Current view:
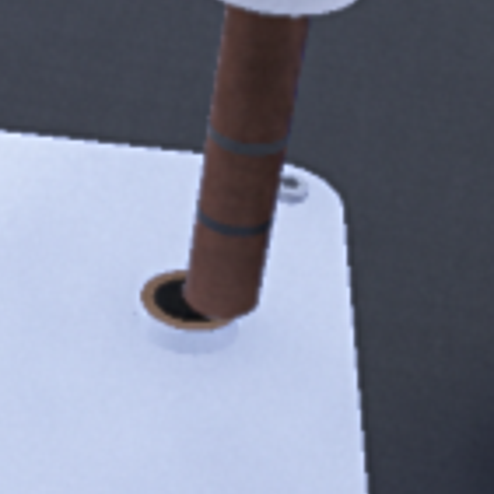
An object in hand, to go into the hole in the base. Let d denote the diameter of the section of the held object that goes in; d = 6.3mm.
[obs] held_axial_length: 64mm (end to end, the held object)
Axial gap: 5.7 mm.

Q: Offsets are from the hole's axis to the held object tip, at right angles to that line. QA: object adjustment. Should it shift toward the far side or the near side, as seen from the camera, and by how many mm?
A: Far side, 7.7 mm
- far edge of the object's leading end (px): [222, 289]
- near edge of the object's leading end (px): [217, 320]
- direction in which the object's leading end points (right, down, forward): [-0.08, 0.75, 0.66]
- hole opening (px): [190, 300]
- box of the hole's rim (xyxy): [153, 278, 227, 323]
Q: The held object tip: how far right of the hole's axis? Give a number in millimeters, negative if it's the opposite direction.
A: 2.6
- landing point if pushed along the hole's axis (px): [210, 357]
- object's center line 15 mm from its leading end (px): [245, 150]
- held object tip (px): [220, 304]
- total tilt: 0.5°
